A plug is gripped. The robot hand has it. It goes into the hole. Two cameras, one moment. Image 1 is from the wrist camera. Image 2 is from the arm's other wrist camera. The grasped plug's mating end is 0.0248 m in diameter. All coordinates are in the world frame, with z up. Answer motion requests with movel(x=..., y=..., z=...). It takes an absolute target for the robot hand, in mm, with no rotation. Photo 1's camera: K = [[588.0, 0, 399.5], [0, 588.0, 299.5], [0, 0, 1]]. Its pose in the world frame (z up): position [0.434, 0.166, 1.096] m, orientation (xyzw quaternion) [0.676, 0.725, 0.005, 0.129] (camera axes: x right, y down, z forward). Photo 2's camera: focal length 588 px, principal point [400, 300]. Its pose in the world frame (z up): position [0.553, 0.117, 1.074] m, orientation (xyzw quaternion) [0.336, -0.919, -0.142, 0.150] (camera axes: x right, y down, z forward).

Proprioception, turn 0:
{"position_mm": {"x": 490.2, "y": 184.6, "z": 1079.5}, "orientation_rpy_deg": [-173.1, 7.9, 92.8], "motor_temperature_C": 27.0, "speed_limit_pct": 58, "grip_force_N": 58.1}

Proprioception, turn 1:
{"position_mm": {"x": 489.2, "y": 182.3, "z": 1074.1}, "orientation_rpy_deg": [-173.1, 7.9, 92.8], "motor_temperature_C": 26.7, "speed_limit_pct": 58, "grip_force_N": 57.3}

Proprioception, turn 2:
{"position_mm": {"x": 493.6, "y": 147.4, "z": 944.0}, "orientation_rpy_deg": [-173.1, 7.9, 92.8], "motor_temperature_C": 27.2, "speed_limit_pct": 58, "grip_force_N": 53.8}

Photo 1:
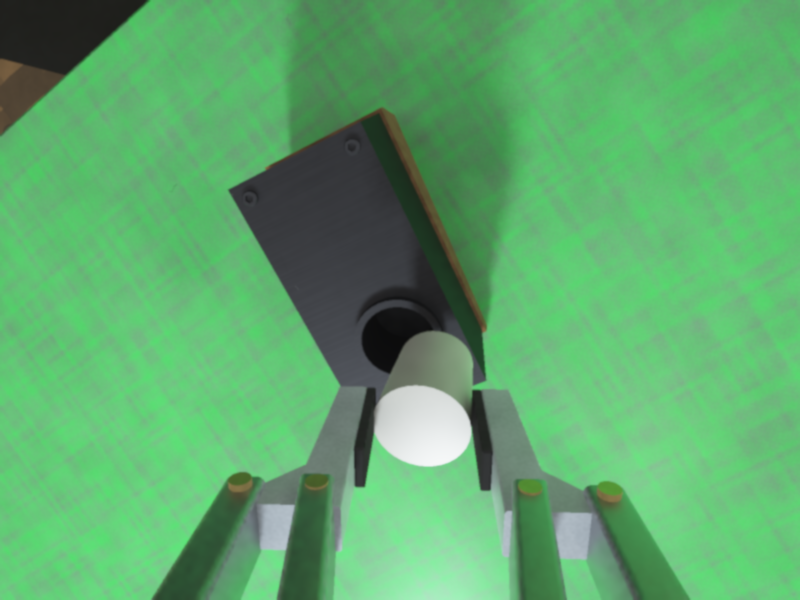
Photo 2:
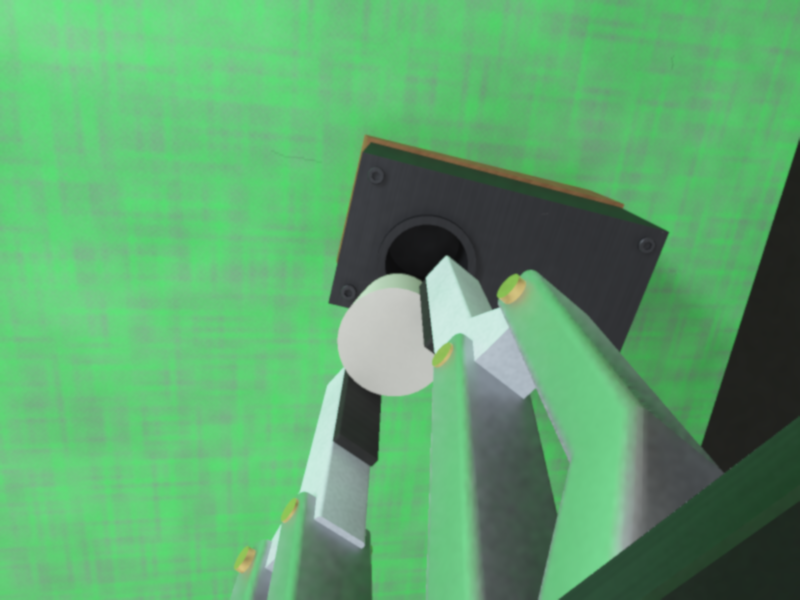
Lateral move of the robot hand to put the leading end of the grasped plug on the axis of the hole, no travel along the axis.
movel(x=494.1, y=134.2, z=945.1)
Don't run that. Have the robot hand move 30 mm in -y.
movel(x=493.6, y=117.4, z=944.0)
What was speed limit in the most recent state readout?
58%
